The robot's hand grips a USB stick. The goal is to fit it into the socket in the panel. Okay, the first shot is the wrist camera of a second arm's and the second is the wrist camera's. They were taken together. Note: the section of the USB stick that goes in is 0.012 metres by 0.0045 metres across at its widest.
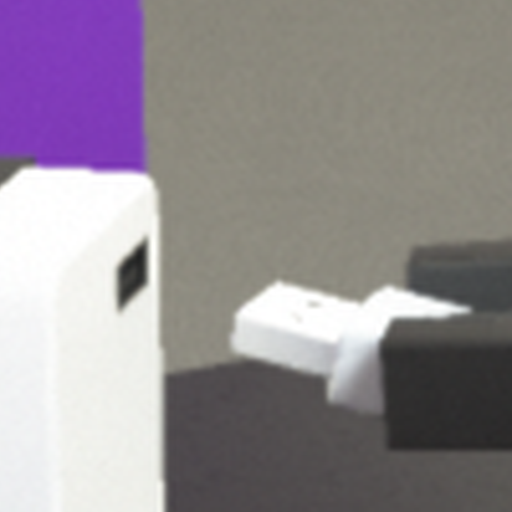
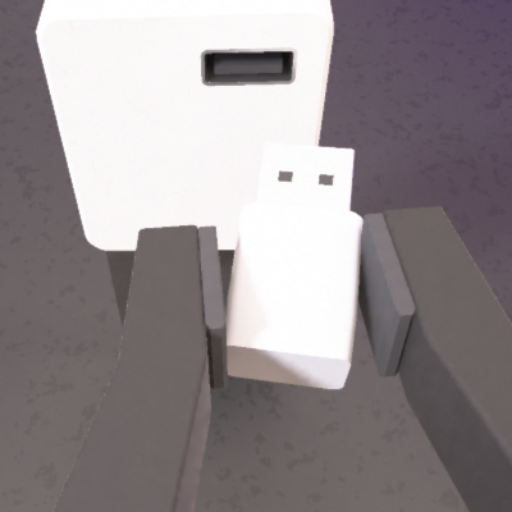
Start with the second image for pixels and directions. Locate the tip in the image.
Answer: x=308, y=155
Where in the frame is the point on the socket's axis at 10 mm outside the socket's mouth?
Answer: x=250, y=112
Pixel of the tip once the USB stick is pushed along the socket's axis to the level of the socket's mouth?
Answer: x=302, y=104
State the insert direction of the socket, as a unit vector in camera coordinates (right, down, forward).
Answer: [0.04, -0.80, 0.59]
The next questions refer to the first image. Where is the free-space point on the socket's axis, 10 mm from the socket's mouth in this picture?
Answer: x=223, y=279
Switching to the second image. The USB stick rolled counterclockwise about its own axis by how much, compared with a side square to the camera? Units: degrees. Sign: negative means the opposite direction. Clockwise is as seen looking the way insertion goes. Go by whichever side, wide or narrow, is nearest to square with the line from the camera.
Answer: 0
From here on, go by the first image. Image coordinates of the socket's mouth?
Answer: x=132, y=274
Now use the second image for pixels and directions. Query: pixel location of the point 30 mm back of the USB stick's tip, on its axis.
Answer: x=285, y=353
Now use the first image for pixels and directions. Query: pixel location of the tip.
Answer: x=253, y=317
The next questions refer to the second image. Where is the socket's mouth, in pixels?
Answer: x=248, y=67
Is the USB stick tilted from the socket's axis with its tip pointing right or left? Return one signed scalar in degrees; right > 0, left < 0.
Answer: +9
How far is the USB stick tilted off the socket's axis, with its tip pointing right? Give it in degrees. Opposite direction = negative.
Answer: +9
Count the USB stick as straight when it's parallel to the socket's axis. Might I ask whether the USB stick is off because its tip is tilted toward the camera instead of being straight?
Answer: Yes
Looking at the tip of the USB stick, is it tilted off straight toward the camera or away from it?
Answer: Toward
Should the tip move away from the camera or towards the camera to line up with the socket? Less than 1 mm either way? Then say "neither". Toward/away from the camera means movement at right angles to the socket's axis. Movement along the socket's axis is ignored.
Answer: towards
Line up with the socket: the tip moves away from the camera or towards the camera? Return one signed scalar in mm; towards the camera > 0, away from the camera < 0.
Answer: +7
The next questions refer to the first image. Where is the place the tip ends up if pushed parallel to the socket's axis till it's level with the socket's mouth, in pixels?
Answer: x=153, y=310
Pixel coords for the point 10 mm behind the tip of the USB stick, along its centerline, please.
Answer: x=339, y=340
